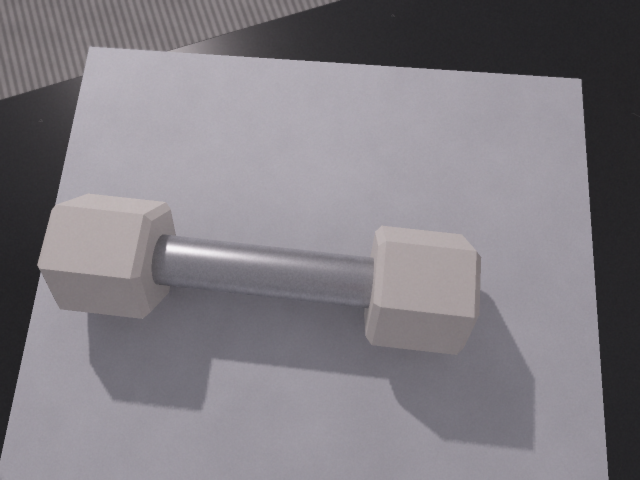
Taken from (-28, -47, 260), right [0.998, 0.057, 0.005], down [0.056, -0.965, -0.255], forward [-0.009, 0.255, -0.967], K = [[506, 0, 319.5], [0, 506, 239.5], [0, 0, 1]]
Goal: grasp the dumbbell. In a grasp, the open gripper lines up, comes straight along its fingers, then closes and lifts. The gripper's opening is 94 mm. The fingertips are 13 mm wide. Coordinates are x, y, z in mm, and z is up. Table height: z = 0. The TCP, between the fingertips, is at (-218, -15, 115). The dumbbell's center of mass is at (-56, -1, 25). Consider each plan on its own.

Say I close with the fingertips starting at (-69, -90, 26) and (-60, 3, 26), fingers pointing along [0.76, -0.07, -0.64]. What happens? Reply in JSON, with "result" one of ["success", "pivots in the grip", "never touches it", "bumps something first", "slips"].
{"result": "bumps something first"}

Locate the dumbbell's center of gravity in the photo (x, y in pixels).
(265, 271)

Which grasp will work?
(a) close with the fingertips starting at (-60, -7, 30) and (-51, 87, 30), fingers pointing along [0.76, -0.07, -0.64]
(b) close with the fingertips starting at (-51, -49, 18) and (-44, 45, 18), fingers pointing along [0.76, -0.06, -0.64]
(b)

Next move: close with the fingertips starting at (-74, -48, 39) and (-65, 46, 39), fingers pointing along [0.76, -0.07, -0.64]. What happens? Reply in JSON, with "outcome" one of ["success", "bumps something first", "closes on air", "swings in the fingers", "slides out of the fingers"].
{"outcome": "slides out of the fingers"}

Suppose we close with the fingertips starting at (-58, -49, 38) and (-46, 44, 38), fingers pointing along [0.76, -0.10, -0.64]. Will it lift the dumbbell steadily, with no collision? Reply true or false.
false

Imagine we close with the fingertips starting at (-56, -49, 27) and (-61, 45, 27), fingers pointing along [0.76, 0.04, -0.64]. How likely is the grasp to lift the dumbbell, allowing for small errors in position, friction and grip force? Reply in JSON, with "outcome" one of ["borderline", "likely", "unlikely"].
{"outcome": "borderline"}

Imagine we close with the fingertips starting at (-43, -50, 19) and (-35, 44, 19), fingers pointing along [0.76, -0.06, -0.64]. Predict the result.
It's held firmly, and lifts cleanly.

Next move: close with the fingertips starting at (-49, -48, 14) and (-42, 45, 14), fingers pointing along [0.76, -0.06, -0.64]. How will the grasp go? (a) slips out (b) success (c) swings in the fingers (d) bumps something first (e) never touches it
b

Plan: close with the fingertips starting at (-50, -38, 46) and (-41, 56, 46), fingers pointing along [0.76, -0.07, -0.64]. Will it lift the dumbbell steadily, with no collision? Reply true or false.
false

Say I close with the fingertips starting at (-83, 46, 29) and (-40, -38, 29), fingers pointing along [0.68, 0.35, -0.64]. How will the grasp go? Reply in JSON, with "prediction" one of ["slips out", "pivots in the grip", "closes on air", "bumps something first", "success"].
{"prediction": "slips out"}

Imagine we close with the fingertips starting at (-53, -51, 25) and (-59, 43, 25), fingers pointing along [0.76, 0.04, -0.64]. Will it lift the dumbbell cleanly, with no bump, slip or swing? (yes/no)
yes

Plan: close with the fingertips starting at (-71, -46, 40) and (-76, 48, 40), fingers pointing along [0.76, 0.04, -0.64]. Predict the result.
It slips out of the fingers as they lift.

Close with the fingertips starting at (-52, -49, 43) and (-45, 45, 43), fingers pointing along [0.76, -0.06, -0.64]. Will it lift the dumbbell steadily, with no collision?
No.
